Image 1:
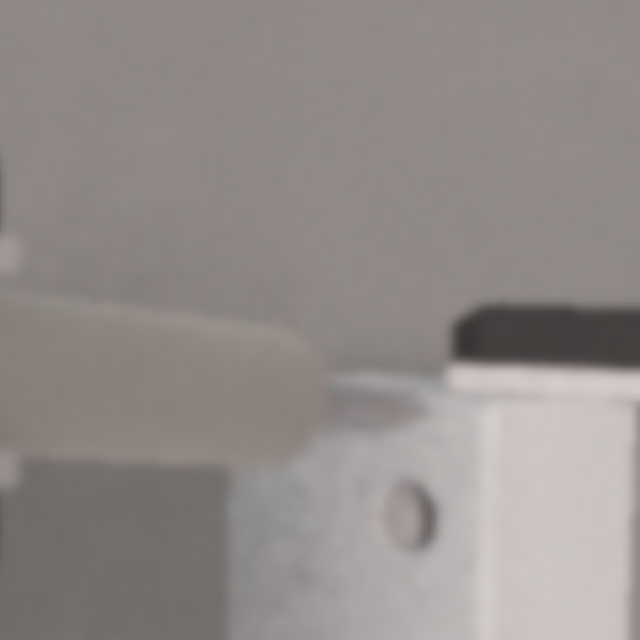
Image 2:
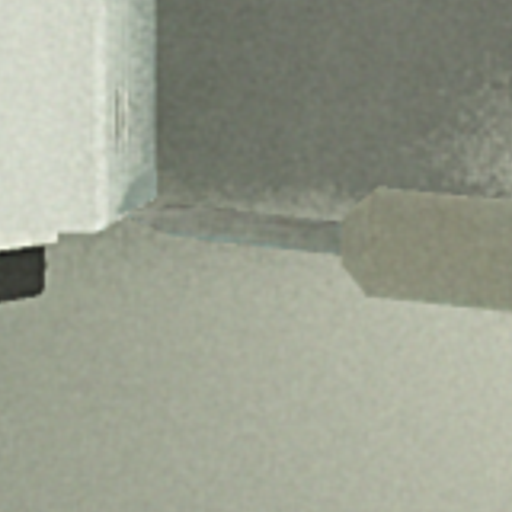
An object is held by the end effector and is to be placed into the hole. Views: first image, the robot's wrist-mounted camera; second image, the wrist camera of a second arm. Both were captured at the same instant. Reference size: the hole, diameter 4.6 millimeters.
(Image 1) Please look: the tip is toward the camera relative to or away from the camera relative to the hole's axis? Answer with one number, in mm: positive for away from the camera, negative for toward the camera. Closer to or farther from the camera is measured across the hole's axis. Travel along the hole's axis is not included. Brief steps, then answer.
Image 1: tip at (432, 412), hole at (404, 518)
Image 2: tip at (127, 214), hole at (122, 117)
Let g be the gap along the axis, d the offset away from image 1's camera, and s the offset downward in image 1
s ≈ -6.6 mm
In image 1 it looks -2.5 mm out along the axis: 0.64 g + 0.77 d + 0.03 s = -2.5
In image 2 it looks 0.4 mm out along the axis: 0.98 g + 0.19 d - 0.03 s = 0.4
Solving: g = 0.9 mm, d = -3.8 mm
So: -3.8

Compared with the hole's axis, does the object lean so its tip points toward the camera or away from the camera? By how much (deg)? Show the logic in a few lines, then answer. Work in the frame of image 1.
If it were straight, the object would be seen about 39° from end-on
It's seen about 31° from end-on
Its rear end leans 39 - 31 = 8° toward the camera, so its tip points away from the camera
So: Away, 8°
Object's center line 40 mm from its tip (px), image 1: (21, 374)
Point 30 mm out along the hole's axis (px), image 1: (59, 556)
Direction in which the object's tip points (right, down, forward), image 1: [0.41, 0.06, 0.91]
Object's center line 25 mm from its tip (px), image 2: (464, 251)
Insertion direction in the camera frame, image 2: [-1.00, 0.00, -0.03]
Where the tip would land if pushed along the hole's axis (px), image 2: (116, 214)
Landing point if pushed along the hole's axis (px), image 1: (441, 411)

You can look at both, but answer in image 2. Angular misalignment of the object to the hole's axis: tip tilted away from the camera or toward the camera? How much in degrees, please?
Away, 8°

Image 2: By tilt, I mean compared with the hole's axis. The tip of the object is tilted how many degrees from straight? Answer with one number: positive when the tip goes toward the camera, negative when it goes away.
-8°

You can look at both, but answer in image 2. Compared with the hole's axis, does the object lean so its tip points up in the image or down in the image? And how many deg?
Up, 6°
